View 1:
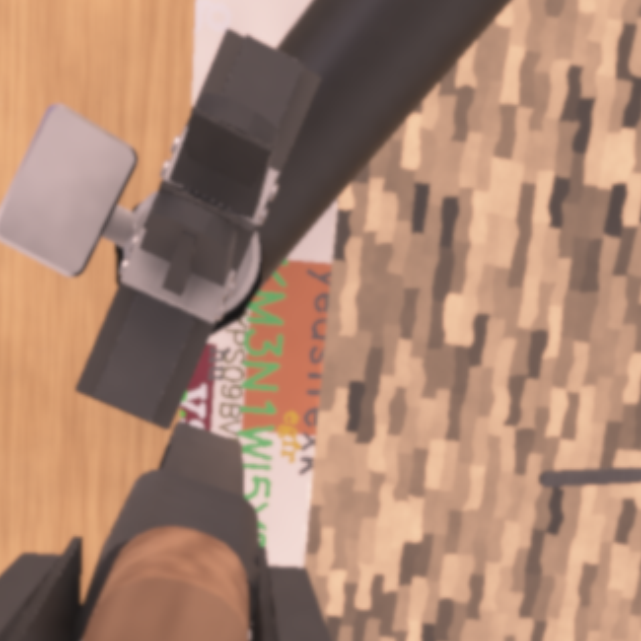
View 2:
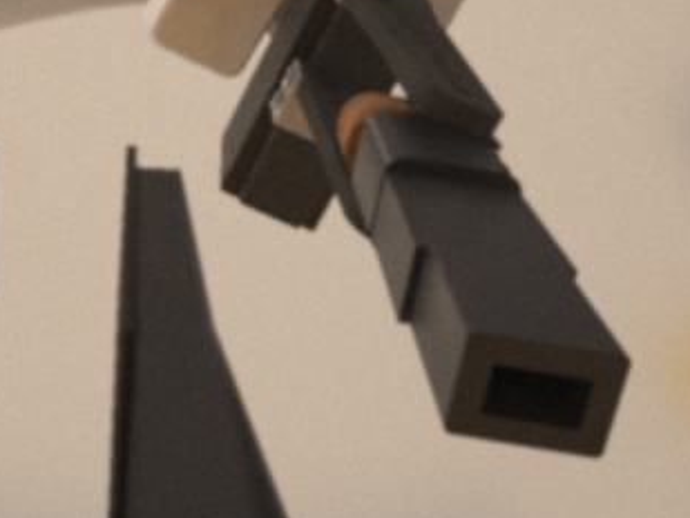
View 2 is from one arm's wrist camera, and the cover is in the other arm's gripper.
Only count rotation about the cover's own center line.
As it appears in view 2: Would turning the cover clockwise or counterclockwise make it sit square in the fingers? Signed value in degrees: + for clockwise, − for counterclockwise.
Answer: 17
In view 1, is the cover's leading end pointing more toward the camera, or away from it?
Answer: away
